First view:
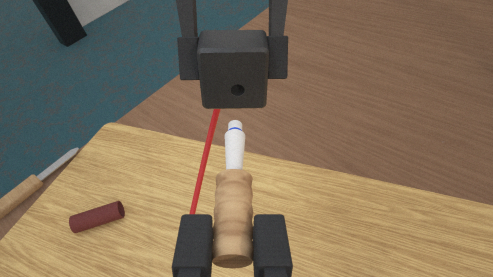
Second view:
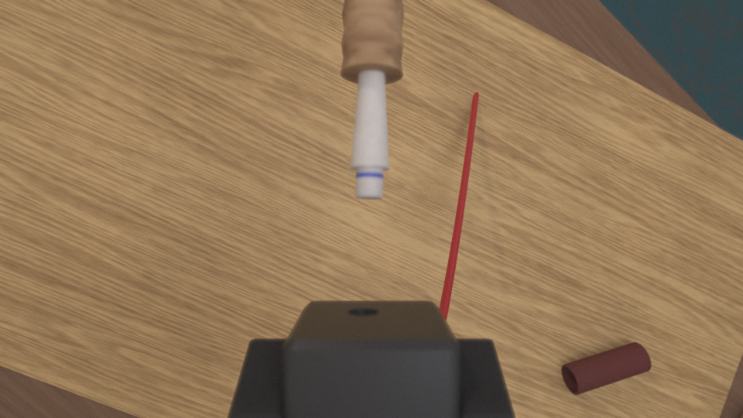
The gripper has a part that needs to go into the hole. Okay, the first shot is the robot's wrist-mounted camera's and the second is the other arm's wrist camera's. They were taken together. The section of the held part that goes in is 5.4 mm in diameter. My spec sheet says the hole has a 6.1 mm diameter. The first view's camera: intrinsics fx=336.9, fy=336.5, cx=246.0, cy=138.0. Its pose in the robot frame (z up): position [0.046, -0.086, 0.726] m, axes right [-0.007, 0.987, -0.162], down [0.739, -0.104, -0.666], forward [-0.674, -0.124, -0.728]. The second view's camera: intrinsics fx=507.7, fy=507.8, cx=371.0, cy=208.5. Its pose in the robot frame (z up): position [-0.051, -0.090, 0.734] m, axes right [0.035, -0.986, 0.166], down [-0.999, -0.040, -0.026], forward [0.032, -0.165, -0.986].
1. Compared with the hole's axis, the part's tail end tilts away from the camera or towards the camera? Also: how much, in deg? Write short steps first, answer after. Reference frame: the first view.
If it were straight, the part would be seen about 41° from end-on
It's seen about 48° from end-on
Its tail end leans 48 - 41 = 7° away from the camera, so its tip points towards the camera
Answer: Away, 7°

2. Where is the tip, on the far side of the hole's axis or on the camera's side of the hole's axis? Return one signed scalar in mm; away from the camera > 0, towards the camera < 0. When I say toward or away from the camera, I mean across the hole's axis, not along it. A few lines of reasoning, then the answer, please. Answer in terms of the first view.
The first view: tip at x=235, y=124, hole at x=237, y=90
The second view: tip at x=369, y=197, hole at x=363, y=311
Let g be the gap along the axis, d the offset away from the first view's camera, and s the offset to the right in the first view
s ≈ -1.2 mm
In the first view it looks 13.0 mm out along the axis: 0.58 g + 0.82 d + 0.01 s = 13.0
In the second view it looks 22.0 mm out along the axis: 0.97 g + 0.24 d + 0.01 s = 22.0
Solving: g = 22.7 mm, d = -0.2 mm
Answer: -0.2

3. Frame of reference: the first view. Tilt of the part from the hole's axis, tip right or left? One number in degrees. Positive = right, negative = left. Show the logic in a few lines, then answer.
Tip at x=235, y=124
50 mm back along its center line: x=232, y=252
If it were straight, that would be at x=235, y=242
The difference has a component of 3.6 px left
At about 3.51 px/mm, that's 3.6 / 3.51 = 1.0 mm
Its tail end leans asin(1.0 / 50) = 1° that way, so its tip points right
Answer: +1

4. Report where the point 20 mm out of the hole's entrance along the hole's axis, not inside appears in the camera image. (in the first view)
x=238, y=120

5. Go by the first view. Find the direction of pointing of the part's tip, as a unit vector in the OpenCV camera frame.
[-0.01, -0.77, 0.63]

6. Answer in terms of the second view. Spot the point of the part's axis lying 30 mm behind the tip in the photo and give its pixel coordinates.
x=372, y=50

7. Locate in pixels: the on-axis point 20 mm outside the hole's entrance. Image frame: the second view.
x=363, y=211

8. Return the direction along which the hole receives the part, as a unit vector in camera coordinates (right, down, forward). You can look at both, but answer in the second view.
[0.00, 1.00, 0.04]

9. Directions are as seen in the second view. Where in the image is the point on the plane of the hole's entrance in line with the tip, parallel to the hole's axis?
x=369, y=311

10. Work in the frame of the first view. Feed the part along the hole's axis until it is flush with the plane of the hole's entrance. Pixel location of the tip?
x=235, y=90

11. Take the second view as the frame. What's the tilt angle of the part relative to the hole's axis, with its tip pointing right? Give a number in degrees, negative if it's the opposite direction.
-1

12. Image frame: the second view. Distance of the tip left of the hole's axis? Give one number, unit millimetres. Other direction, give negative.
-1.1

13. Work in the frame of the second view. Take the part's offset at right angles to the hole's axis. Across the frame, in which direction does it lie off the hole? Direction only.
right
